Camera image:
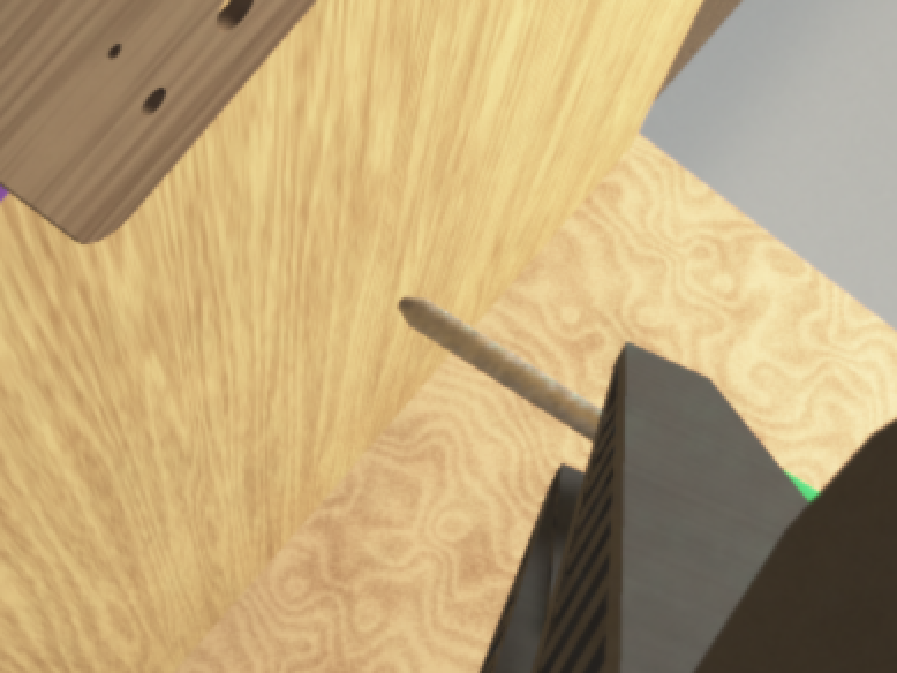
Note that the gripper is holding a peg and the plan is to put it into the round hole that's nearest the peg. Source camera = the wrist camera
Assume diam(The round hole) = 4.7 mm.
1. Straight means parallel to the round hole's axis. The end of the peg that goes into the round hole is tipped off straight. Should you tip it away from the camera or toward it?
toward

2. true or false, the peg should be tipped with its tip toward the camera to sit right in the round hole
true

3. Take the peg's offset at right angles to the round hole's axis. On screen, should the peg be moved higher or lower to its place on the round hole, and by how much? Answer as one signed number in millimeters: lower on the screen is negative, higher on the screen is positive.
+1.0 mm

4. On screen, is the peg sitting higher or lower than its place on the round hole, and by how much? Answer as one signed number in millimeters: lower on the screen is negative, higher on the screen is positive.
-1.0 mm

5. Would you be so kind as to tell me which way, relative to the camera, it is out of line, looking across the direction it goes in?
Toward the camera

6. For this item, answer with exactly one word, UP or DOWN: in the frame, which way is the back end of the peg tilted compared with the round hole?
UP

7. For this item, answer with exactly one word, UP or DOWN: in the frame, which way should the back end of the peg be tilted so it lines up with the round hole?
DOWN

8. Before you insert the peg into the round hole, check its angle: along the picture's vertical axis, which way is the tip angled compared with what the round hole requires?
Down
